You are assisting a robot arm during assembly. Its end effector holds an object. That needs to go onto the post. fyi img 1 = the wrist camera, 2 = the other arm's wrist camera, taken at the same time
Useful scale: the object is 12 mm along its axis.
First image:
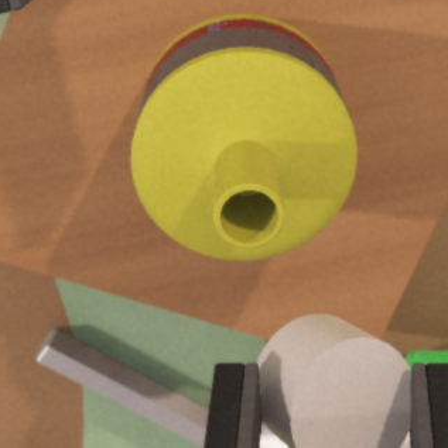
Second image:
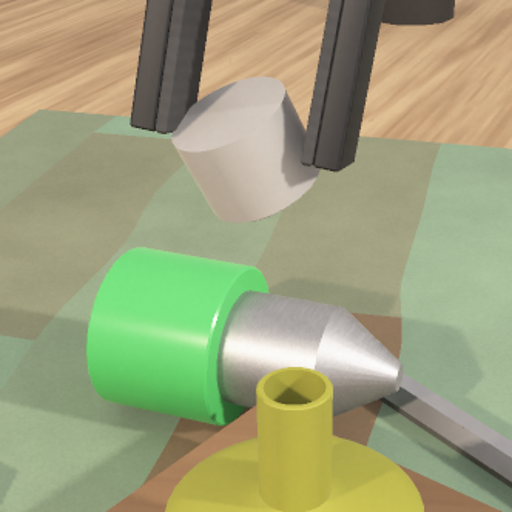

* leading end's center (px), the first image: (311, 377)
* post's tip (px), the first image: (249, 216)
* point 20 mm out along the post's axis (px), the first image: (253, 286)
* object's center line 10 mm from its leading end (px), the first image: (347, 402)
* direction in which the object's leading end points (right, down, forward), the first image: [-0.44, 0.01, 0.90]
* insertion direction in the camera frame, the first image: [-0.12, -0.28, 0.95]
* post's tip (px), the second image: (294, 387)
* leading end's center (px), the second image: (266, 185)
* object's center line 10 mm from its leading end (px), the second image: (234, 125)
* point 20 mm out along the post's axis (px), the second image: (293, 256)
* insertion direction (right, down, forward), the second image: [-0.03, 0.88, 0.47]
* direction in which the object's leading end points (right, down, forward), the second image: [0.36, 0.72, 0.60]
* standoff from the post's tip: 24.7 mm
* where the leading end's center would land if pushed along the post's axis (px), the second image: (269, 340)
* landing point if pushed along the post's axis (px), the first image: (296, 279)

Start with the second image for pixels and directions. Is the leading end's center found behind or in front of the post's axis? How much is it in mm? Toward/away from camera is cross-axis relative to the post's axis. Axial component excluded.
behind, 12.3 mm

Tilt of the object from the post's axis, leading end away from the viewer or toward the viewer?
away

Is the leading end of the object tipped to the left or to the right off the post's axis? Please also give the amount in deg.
right, 23 degrees

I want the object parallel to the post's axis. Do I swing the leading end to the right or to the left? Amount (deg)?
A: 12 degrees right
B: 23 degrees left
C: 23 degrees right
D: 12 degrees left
B
